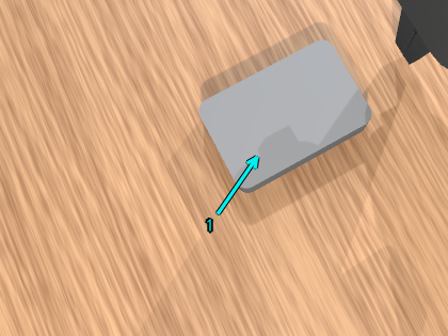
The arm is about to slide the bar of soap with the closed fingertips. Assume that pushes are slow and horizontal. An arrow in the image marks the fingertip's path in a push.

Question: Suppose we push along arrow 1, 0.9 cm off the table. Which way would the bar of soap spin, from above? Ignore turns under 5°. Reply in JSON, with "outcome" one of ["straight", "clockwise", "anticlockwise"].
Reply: {"outcome": "straight"}
